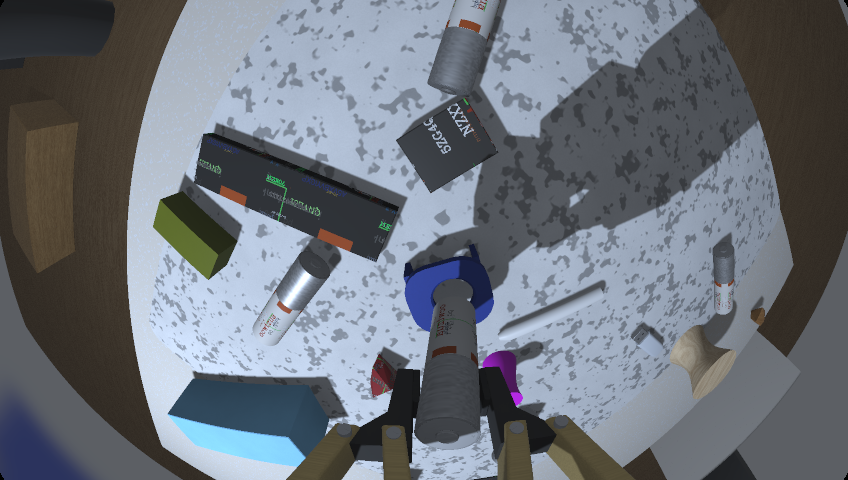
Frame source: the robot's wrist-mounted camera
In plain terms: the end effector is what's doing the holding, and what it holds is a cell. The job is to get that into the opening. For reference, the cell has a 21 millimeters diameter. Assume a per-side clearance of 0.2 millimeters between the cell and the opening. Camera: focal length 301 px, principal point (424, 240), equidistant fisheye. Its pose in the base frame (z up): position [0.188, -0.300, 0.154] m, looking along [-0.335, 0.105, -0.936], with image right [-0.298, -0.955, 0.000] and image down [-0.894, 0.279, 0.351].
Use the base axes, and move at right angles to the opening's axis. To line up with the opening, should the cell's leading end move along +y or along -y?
-y
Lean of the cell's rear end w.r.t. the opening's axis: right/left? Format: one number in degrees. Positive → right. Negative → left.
-6
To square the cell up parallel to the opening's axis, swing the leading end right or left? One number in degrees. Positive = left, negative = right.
6
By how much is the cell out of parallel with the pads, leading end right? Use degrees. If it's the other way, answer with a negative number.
6
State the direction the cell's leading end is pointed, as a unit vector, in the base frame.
[-0.03, -0.10, -0.99]
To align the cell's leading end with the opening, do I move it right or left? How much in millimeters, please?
Right, 1.0 mm
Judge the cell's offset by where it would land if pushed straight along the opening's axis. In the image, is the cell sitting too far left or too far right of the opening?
Left
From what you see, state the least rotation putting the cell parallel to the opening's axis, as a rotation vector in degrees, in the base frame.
[6, -2, 0]
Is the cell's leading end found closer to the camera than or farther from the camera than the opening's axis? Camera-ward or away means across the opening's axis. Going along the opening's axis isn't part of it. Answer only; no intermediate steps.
Farther
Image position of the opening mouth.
(453, 298)
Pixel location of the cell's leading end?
(454, 313)
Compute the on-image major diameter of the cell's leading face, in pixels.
42 px
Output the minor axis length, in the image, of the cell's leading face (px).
34 px
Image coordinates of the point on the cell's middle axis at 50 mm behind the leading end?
(450, 390)
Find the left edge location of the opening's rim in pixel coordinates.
(433, 301)
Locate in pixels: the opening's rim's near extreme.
(450, 280)
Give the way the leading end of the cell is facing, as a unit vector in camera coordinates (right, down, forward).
[0.11, -0.35, 0.93]
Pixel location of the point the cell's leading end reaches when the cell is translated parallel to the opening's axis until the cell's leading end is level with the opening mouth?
(452, 304)
